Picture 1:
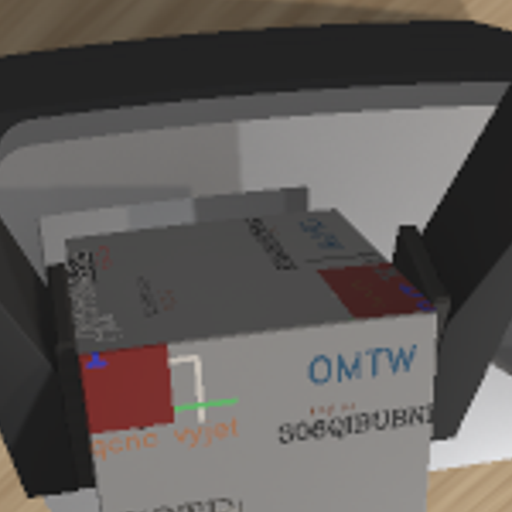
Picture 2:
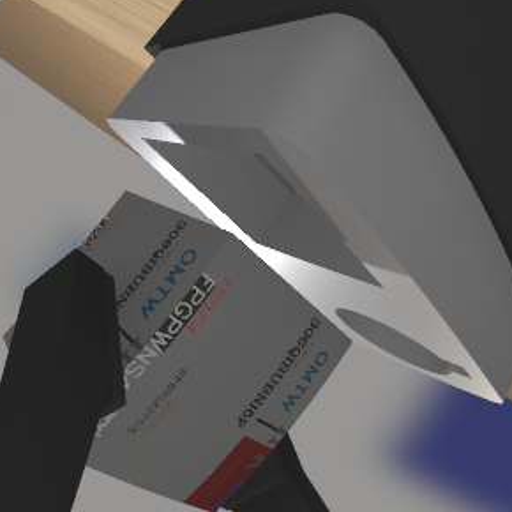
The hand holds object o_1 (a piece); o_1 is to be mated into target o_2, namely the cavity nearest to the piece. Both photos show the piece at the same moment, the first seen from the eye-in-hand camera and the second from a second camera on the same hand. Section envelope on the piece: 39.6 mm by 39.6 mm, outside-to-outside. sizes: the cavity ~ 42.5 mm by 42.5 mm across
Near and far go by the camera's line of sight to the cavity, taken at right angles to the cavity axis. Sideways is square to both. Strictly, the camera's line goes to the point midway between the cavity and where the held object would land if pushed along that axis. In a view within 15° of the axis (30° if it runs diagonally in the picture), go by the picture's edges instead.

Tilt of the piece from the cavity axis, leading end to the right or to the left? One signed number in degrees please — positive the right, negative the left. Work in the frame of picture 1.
0

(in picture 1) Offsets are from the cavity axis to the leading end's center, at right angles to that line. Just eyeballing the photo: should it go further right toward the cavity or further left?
It should go further left.

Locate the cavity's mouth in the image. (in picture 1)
[184, 325]

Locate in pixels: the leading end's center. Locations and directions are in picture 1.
[210, 345]

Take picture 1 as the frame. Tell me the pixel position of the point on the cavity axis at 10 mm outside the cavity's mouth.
[194, 350]

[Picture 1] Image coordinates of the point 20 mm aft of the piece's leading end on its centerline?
[235, 405]

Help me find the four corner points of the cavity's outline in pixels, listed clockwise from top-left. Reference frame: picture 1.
[36, 217], [308, 186], [313, 421], [71, 456]

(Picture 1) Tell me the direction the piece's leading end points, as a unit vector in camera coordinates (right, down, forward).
[-0.14, -0.51, 0.85]

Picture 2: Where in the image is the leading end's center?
[235, 265]

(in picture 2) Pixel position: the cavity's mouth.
[257, 211]

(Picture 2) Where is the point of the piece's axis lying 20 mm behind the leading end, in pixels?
[171, 347]

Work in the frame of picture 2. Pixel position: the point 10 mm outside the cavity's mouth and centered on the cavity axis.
[228, 252]

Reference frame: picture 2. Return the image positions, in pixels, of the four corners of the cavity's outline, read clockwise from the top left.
[140, 137], [261, 154], [384, 288], [255, 242]

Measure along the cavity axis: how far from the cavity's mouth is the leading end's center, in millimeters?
11 mm

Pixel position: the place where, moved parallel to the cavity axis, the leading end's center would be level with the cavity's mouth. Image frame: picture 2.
[267, 218]

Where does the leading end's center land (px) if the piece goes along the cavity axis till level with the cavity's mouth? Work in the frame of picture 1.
[199, 318]
